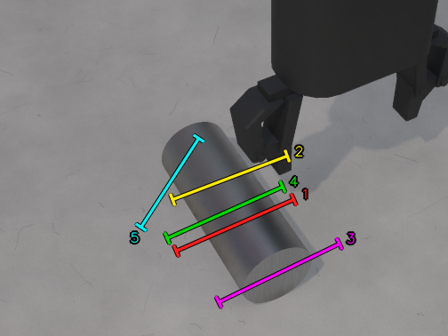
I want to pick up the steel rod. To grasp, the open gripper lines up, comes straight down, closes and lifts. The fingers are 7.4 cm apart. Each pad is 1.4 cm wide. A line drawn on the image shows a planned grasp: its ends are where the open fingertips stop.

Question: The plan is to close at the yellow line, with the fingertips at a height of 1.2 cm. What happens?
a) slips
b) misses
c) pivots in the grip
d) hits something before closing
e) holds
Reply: c
